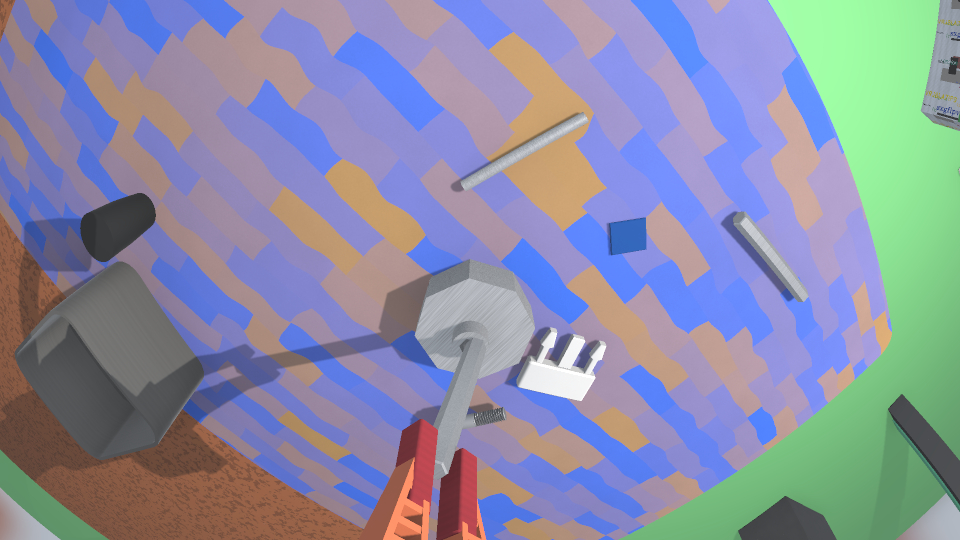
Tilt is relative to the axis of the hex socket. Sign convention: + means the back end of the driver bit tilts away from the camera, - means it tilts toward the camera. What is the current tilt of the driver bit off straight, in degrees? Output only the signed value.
-7.3
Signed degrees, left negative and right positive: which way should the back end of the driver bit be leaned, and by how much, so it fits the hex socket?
+9.1°
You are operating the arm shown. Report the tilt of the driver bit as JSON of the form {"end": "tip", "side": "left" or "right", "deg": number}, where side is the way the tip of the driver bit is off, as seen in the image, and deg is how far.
{"end": "tip", "side": "right", "deg": 9.1}
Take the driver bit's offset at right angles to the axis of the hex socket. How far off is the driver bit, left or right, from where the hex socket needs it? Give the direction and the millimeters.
2.7 mm right
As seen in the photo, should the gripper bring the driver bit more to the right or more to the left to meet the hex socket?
It should bring it more to the left.
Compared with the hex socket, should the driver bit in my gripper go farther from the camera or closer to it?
It should go farther from the camera.
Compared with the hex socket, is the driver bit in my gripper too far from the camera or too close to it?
It's too close to the camera.
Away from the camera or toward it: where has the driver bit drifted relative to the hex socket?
Toward it
